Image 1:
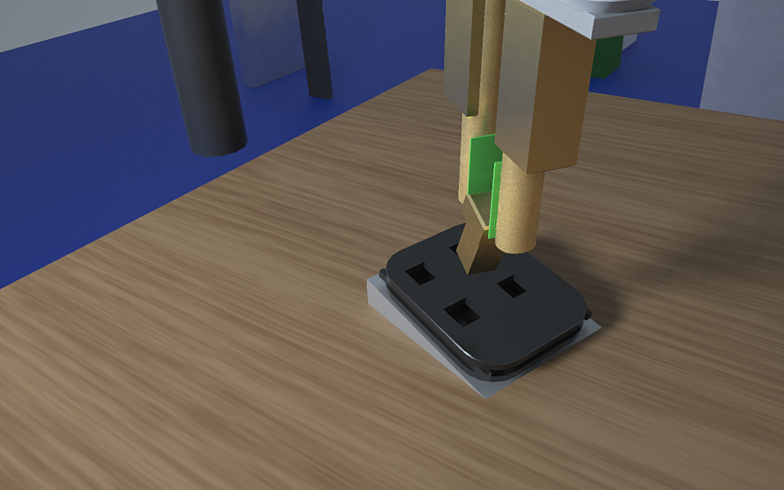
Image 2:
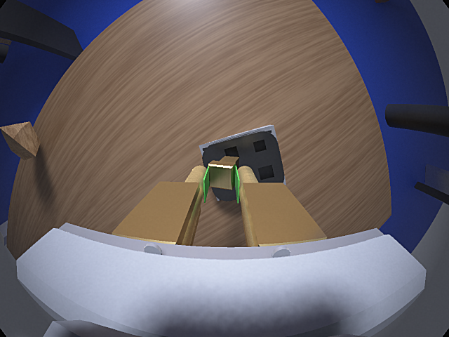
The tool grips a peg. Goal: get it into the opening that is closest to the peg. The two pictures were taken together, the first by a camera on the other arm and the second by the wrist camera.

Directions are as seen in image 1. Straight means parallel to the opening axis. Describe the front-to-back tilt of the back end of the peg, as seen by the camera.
Leaning toward the camera
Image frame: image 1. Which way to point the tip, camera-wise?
Toward the camera.
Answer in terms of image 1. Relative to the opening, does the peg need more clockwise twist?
No.
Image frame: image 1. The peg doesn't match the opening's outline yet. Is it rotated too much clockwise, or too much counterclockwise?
It's rotated too much clockwise.
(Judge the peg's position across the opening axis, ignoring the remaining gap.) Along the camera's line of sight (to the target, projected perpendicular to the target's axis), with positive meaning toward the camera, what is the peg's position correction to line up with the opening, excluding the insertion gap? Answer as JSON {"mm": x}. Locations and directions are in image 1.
{"mm": 3.4}
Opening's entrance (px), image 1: (464, 312)
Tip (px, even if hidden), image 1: (475, 261)
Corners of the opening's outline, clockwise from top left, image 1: (443, 309), (465, 297), (485, 315), (462, 327)
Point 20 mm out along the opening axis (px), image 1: (469, 280)
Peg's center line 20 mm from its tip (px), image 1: (487, 232)
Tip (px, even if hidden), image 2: (232, 163)
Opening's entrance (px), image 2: (231, 153)
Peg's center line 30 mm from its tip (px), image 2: (222, 174)
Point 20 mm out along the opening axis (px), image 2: (230, 158)
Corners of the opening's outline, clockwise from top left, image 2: (223, 149), (236, 145), (239, 158), (227, 161)
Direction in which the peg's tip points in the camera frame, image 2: [0.30, -0.33, 0.89]
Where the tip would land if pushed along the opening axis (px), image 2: (233, 156)
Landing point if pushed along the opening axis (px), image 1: (468, 307)
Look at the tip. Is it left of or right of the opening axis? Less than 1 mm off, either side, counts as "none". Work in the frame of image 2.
Right
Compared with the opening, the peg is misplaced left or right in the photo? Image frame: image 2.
Right
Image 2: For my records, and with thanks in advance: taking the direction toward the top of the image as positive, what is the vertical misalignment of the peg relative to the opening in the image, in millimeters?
-2.9 mm
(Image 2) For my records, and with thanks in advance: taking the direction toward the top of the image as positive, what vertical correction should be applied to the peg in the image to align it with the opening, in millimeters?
+2.9 mm
